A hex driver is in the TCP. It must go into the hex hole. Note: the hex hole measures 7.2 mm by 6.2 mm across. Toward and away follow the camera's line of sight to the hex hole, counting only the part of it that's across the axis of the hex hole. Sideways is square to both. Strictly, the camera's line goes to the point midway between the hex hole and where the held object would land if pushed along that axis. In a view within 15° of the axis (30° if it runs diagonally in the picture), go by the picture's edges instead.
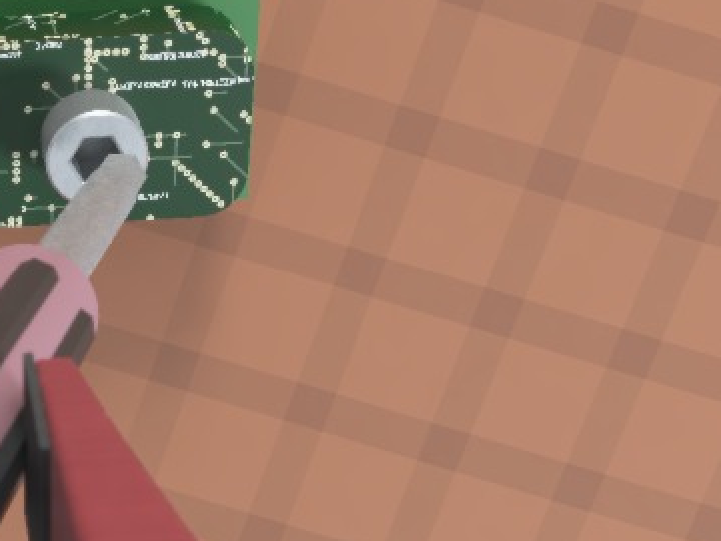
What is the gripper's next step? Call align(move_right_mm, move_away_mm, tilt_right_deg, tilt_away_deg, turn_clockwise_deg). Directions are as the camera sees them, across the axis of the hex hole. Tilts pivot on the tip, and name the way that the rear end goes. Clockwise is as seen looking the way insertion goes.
align(-2.5, 0.2, 11, 15, 0)
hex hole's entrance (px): x=97, y=160
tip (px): x=122, y=174
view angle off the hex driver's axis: 14°
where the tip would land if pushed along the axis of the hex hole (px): x=114, y=152
